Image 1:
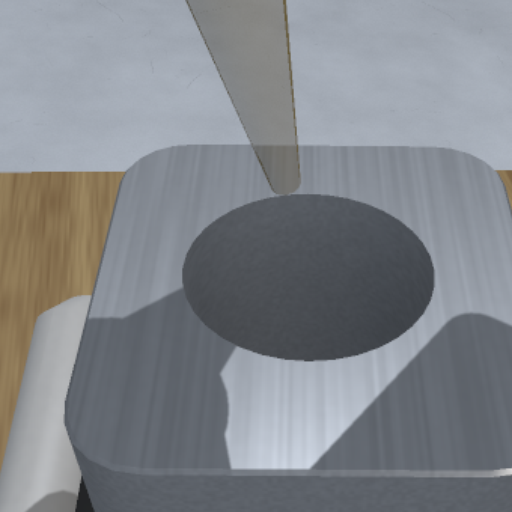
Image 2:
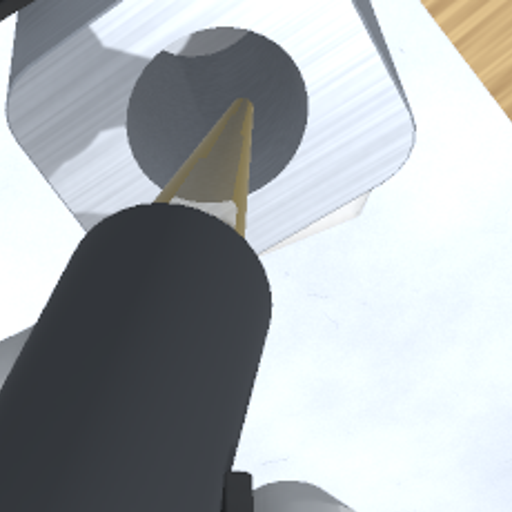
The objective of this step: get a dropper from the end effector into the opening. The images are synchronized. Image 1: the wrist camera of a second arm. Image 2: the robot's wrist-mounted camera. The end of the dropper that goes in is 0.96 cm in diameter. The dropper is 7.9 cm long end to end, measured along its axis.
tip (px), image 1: (285, 183)
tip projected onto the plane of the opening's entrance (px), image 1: (286, 238)
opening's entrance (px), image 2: (216, 119)
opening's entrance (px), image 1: (308, 269)
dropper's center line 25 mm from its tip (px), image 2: (189, 243)

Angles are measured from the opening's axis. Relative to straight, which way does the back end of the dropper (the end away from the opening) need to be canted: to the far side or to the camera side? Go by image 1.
Far side

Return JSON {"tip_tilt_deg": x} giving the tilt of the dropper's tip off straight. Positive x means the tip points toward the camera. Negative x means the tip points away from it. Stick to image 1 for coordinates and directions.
{"tip_tilt_deg": -9}
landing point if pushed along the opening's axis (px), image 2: (238, 86)

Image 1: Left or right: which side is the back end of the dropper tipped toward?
Left

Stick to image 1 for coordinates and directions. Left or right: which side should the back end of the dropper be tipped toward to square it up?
Right
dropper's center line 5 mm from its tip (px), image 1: (269, 119)
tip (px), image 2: (242, 109)

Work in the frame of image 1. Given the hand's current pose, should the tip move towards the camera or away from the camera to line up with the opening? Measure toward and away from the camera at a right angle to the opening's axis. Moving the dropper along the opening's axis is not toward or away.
towards

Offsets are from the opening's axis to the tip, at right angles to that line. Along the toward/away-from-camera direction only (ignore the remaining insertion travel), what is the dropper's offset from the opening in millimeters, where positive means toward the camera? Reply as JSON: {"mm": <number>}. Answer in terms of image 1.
{"mm": -3.1}
